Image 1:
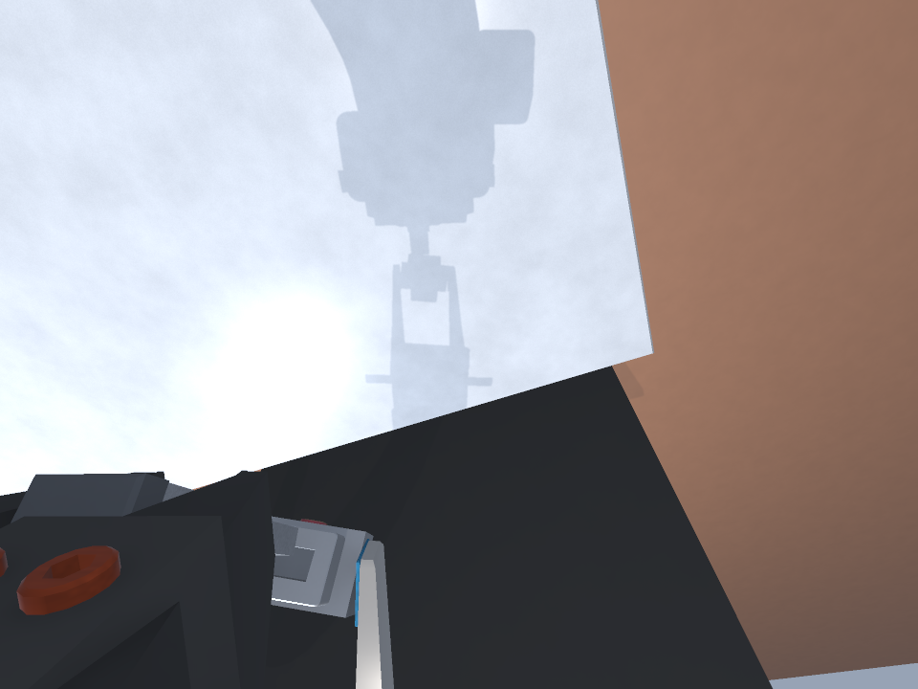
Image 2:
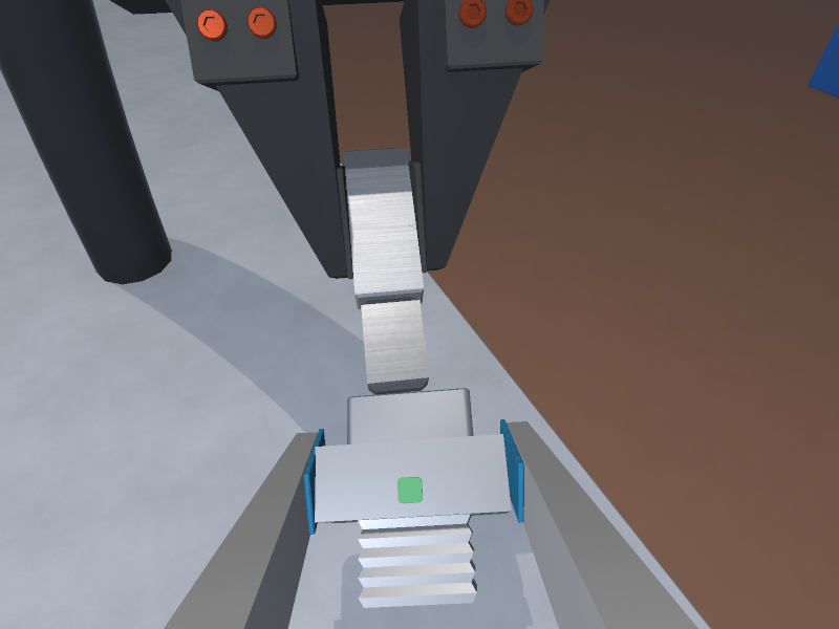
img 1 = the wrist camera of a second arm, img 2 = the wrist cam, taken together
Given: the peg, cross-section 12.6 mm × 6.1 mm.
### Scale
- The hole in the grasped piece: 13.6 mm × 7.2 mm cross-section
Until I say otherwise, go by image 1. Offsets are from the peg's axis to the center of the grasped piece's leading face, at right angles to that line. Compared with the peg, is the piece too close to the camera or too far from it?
Too close
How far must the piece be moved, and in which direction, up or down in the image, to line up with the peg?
3.9 mm up
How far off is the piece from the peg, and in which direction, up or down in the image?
3.9 mm down
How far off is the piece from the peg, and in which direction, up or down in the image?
3.9 mm down
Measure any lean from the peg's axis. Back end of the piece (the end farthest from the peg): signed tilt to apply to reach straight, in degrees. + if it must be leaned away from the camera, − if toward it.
-3°
